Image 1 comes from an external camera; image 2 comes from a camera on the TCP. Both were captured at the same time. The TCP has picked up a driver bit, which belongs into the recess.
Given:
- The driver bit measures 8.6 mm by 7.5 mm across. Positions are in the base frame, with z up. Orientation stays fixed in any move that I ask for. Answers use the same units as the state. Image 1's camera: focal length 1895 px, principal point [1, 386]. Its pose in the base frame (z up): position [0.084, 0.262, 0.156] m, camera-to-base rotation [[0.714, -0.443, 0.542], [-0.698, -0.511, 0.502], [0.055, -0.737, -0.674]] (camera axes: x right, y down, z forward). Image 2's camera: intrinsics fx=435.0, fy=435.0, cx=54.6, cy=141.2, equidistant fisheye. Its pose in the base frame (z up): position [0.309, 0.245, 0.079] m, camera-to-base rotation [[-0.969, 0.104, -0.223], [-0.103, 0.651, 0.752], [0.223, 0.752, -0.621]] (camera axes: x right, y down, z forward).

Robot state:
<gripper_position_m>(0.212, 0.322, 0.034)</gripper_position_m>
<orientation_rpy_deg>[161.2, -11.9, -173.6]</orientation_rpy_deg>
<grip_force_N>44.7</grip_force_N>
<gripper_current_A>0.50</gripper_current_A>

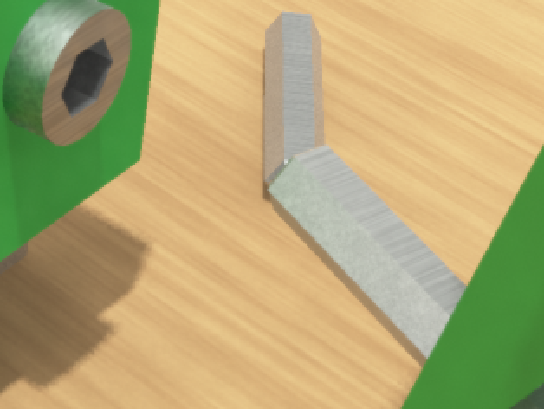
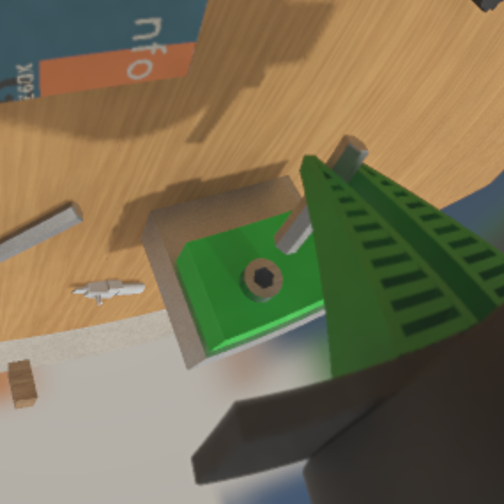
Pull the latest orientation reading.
[161.2, -11.9, -173.6]

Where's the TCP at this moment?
(0.212, 0.322, 0.034)

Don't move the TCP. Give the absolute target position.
(0.212, 0.322, 0.034)
